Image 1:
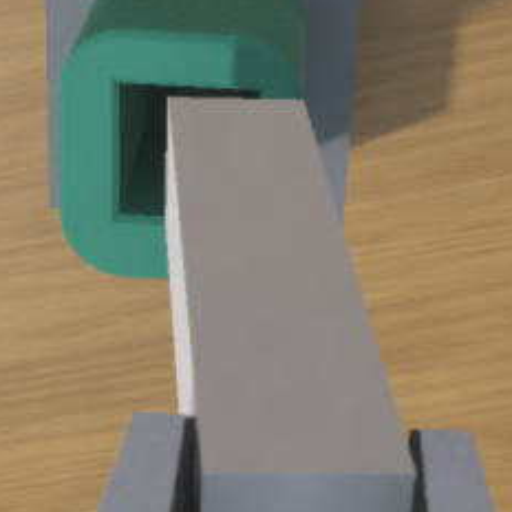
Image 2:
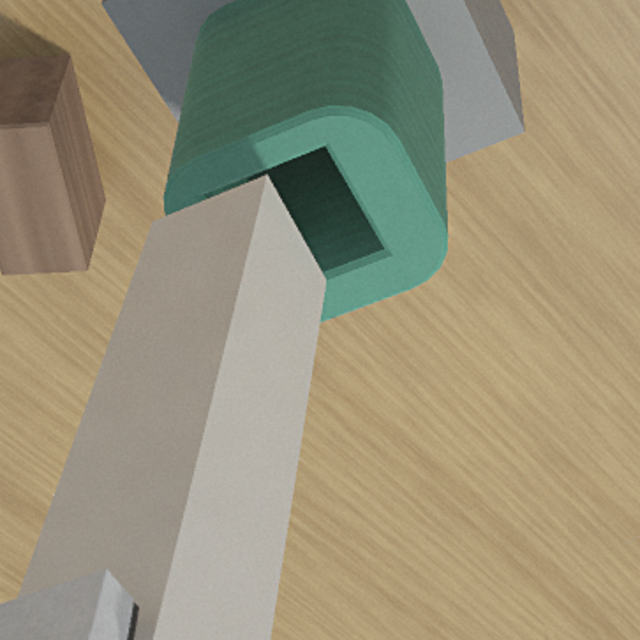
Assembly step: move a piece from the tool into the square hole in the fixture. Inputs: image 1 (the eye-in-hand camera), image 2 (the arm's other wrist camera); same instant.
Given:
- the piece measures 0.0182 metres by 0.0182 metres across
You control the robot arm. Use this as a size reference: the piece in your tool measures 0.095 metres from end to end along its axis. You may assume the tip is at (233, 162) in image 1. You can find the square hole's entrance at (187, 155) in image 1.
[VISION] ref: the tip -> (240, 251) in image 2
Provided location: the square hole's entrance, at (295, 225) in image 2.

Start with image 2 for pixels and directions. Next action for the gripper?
Swing the piece's back end 3 degrees to the right and 6 degrees further from the camera, pivoting on its tip. Shift the piece 7 mm to the right and 4 mm further from the camera. Then slide it straight in.

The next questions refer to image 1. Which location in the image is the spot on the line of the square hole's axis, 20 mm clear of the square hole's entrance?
(176, 207)

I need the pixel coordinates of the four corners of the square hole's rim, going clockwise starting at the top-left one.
(118, 84), (260, 92), (253, 224), (117, 216)

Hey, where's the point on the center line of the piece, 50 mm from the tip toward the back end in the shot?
(262, 328)

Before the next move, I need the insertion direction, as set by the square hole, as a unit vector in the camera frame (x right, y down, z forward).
[0.03, -0.49, 0.87]

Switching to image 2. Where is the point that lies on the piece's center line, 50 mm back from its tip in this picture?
(185, 466)

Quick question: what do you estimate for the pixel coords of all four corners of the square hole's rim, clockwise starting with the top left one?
(203, 198), (324, 149), (384, 252), (268, 296)

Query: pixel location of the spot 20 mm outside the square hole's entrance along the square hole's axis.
(288, 307)

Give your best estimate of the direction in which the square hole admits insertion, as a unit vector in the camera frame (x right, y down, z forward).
[-0.01, -0.69, 0.73]

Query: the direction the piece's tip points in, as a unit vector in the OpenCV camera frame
[0.03, -0.60, 0.80]

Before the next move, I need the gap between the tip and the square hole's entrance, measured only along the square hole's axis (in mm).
13 mm

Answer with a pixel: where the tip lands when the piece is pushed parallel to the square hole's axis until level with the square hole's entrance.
(247, 199)

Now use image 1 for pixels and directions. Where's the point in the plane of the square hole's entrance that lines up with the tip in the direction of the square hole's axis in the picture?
(238, 130)

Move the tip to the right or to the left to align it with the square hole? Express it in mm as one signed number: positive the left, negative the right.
7

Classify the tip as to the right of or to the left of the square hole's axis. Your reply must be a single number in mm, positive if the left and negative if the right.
-7
